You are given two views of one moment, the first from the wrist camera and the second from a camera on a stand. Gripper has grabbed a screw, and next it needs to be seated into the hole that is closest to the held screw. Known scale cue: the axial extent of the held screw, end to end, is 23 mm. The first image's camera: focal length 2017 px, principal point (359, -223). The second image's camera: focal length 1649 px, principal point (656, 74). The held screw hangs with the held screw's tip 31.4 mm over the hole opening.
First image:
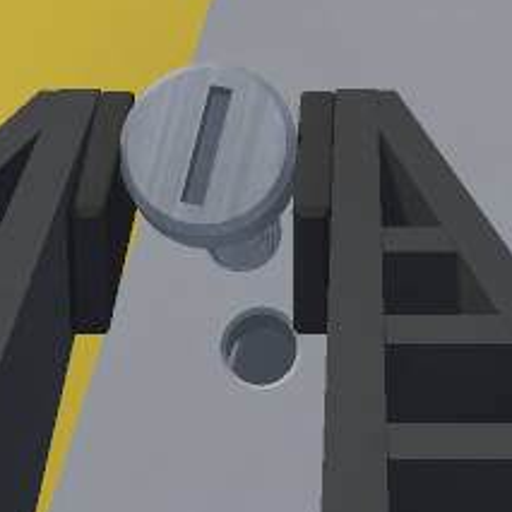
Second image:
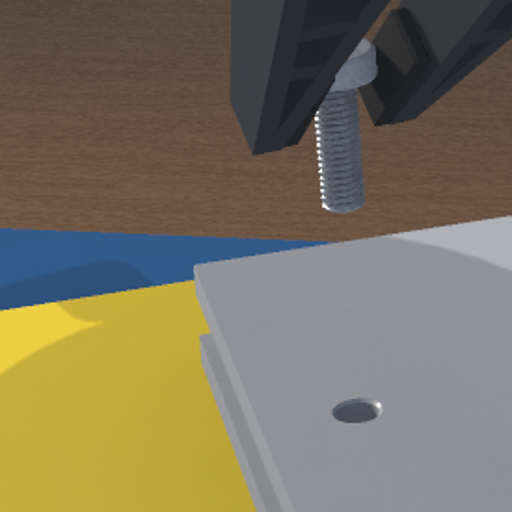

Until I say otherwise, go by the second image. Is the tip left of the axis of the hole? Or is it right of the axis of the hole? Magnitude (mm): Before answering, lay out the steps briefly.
Tip at (343, 203), hole at (357, 410)
Gap along the axis ≈ 31.4 mm
Pushed straight in, it lands at (354, 408)
Its miss has a component of 2.9 px left
Scale that way ≈ 7.18 px/mm
Offset = 2.9 / 7.18 = 0.4 mm
Answer: 0.4 mm left
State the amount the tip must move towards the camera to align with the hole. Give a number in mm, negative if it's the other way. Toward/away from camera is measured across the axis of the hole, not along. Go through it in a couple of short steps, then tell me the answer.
The second image: tip at (343, 203), hole at (357, 410)
The first image: tip at (242, 233), hole at (261, 347)
Let g be the gap along the axis, d the offset away from the second image's camera, and s the offset to the right in the second image
s ≈ -0.4 mm
In the second image it looks 27.8 mm out along the axis: 0.88 g + 0.48 d = 27.8
In the first image it looks 8.2 mm out along the axis: 0.24 g + 0.76 d - 0.6 s = 8.2
Solving: g = 31.3 mm, d = 0.6 mm
Answer: 0.6
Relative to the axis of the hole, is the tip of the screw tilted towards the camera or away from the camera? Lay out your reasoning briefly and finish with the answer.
If it were straight, the screw would be seen about 68° from end-on
It's seen about 64° from end-on
Its rear end leans 68 - 64 = 4° towards the camera, so its tip points away from the camera
Answer: away
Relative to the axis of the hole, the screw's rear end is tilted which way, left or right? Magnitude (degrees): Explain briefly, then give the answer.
Tip at (343, 203)
10 mm back along its center line: (338, 136)
If it were straight, that would be at (340, 135)
The difference has a component of 1.7 px left
At about 7.58 px/mm, that's 1.7 / 7.58 = 0.2 mm
Its rear end leans asin(0.2 / 10) = 1° that way, so its tip points right
Answer: 1 deg left
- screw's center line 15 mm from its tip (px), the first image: (220, 178)
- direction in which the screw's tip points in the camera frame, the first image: [0.05, 0.45, 0.89]
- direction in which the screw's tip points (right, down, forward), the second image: [0.00, 0.93, 0.37]
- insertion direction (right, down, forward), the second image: [-0.01, 0.95, 0.31]
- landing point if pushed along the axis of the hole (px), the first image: (261, 338)
